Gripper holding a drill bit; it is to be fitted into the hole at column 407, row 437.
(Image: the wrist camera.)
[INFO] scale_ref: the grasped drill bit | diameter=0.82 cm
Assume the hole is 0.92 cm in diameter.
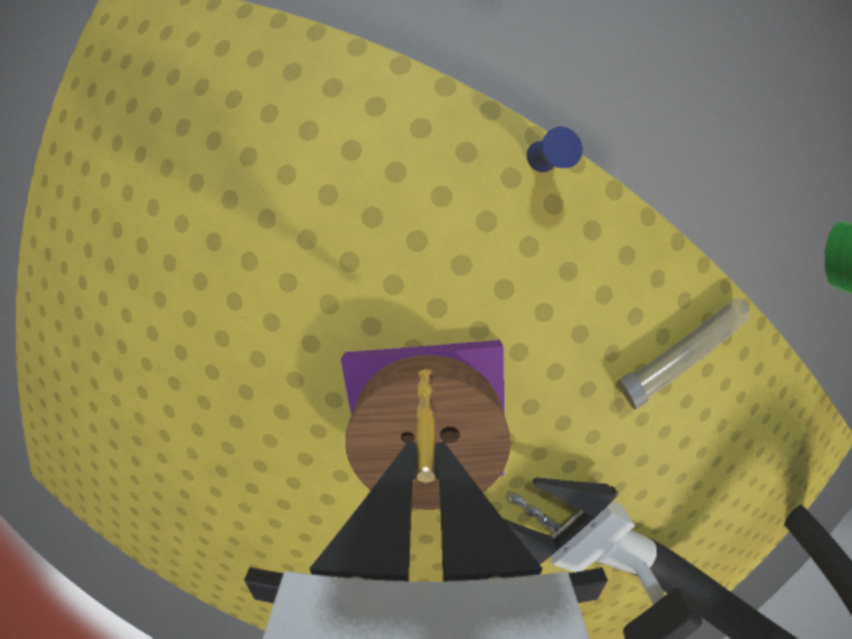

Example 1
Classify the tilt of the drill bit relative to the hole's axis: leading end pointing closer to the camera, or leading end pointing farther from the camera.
Closer

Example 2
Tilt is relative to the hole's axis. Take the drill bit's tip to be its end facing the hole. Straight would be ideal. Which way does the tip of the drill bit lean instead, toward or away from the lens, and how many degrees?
Toward the lens, 6°

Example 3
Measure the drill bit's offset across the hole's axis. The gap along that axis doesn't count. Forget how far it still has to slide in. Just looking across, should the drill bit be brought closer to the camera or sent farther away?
farther away

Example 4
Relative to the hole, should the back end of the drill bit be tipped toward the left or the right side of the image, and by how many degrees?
Toward the left side, 2 degrees
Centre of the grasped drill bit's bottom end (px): (425, 372)
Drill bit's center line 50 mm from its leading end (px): (425, 427)
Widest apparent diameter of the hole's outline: 15 px
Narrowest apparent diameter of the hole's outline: 12 px
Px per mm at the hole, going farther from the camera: 1.3
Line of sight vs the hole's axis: 34°
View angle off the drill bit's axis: 30°
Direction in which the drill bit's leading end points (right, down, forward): [0.00, -0.38, 0.93]
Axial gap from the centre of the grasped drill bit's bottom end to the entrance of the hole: 7 mm
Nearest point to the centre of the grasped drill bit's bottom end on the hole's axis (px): (407, 443)
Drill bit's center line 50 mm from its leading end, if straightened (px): (423, 418)
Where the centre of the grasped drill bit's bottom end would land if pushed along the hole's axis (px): (425, 367)
